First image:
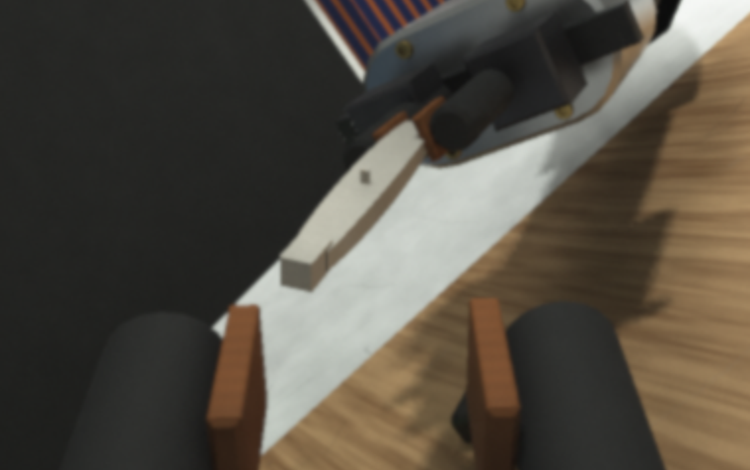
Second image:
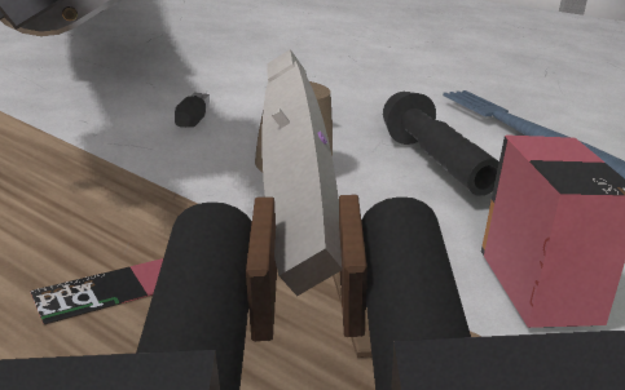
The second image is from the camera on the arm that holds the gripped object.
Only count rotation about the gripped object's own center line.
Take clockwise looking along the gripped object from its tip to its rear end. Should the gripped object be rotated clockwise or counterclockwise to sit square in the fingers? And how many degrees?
Counterclockwise, 32 degrees

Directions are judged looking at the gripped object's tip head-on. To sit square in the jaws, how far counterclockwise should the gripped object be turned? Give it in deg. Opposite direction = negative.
32

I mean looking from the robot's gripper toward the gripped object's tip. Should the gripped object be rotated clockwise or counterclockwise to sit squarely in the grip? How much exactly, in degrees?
Clockwise, 32 degrees

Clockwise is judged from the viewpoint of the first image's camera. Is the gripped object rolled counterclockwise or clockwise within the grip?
Clockwise
